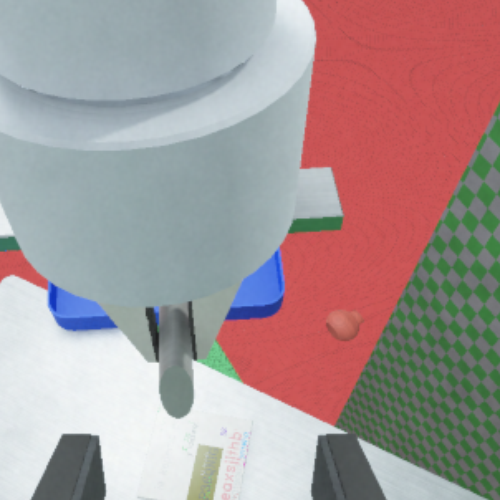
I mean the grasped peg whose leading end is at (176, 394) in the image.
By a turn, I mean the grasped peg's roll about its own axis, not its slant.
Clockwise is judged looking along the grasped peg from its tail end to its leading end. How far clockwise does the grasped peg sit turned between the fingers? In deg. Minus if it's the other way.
-2
